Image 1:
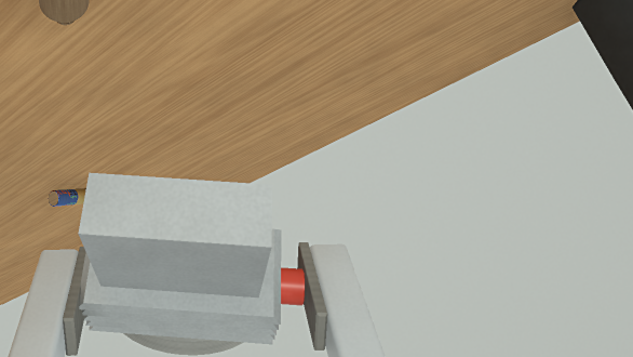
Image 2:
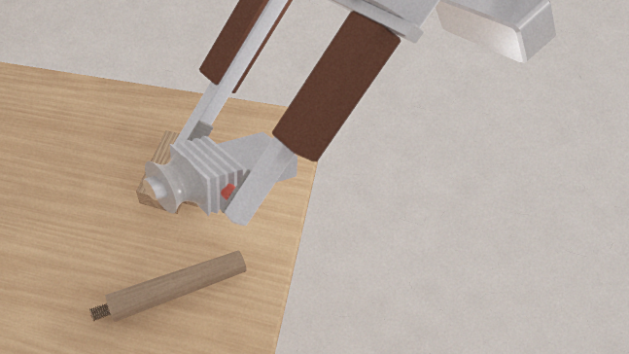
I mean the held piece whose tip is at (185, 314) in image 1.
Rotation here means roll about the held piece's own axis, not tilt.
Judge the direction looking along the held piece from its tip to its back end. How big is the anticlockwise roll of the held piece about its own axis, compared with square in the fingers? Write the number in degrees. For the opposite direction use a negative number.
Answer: 5.3
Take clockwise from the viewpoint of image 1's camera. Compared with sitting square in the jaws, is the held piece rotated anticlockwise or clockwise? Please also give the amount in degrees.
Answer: 5.3° clockwise
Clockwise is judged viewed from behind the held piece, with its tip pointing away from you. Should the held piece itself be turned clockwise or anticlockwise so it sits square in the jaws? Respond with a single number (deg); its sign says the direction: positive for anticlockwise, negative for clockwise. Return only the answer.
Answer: 5.3
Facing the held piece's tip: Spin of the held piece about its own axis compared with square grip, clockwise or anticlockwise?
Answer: anticlockwise
